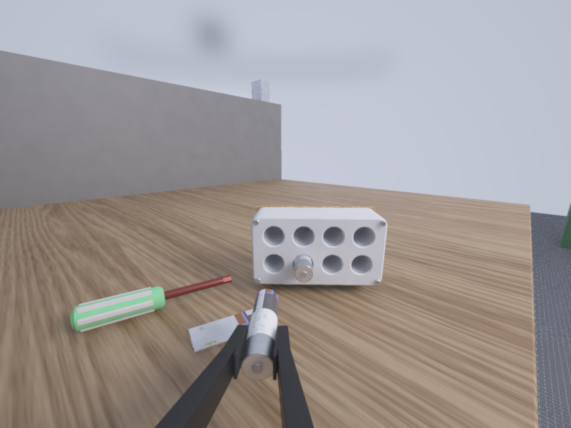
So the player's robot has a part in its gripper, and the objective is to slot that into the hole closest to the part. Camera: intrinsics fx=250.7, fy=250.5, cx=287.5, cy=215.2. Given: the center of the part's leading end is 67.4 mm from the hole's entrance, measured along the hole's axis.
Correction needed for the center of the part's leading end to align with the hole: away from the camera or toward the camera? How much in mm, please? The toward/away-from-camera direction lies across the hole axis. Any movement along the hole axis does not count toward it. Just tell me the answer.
1.8 mm away
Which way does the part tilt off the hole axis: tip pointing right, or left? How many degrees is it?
1 degree left
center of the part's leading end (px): (267, 299)
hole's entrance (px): (273, 264)
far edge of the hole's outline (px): (272, 272)
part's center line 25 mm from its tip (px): (264, 319)
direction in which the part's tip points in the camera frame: [0.00, -0.25, 0.97]
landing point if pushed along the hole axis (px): (273, 262)
